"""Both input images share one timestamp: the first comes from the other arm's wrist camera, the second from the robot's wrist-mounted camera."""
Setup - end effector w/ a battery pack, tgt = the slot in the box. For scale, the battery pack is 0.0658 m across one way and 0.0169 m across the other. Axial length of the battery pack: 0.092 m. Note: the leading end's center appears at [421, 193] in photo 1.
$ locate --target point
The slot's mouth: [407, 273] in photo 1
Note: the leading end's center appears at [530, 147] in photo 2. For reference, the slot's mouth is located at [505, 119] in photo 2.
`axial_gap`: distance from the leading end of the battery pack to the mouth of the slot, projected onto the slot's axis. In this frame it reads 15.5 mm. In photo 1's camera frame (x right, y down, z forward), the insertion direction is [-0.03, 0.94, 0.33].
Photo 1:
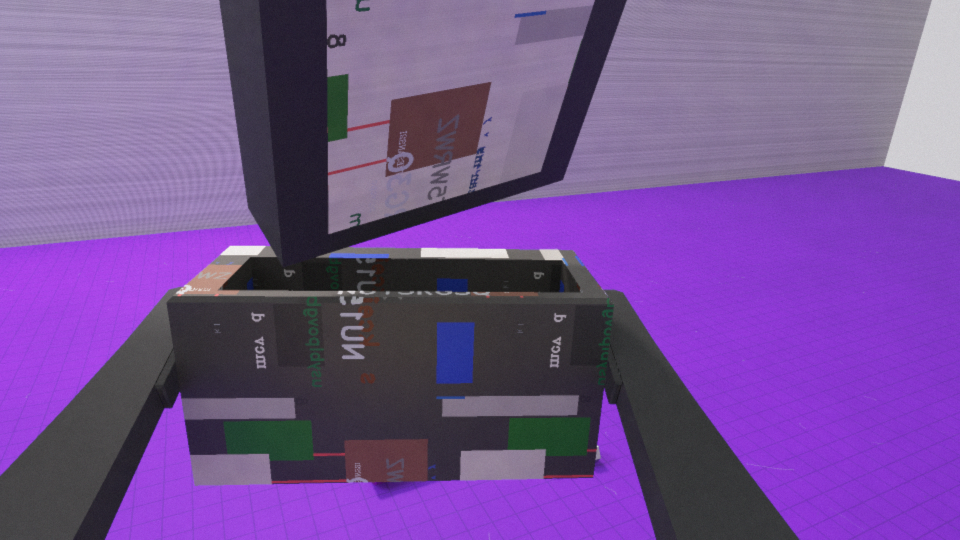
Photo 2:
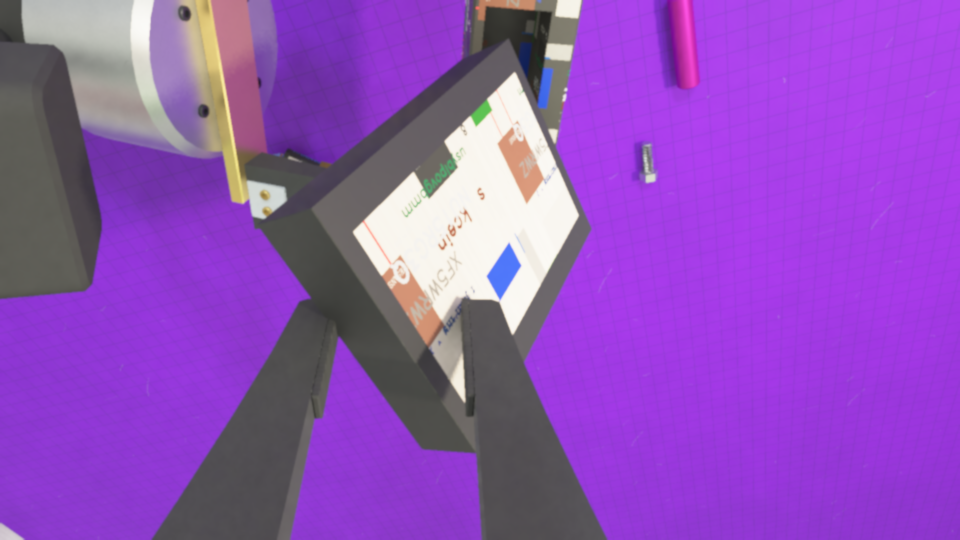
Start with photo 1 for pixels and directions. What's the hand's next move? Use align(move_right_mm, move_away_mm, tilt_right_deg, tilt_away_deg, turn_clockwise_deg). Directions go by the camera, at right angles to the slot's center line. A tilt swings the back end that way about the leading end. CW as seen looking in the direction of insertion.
align(-2.9, -6.7, -6, 28, 33)

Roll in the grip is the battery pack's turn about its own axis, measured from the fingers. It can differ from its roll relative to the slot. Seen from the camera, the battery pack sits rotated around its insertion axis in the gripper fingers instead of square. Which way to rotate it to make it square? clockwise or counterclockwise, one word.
clockwise

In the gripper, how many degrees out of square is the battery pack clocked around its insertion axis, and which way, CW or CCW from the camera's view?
32.8° CCW
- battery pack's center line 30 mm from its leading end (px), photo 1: [439, 58]
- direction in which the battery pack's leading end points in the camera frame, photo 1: [-0.18, 0.68, 0.71]
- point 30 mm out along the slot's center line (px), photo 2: [515, 159]
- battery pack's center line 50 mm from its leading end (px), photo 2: [462, 236]
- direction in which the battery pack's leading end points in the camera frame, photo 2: [0.41, -0.60, 0.69]
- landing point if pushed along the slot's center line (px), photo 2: [524, 128]
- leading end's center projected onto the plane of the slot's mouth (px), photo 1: [421, 263]

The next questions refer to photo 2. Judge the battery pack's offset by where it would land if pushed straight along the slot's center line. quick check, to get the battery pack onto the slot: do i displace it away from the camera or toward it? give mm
toward the camera, 5.0 mm
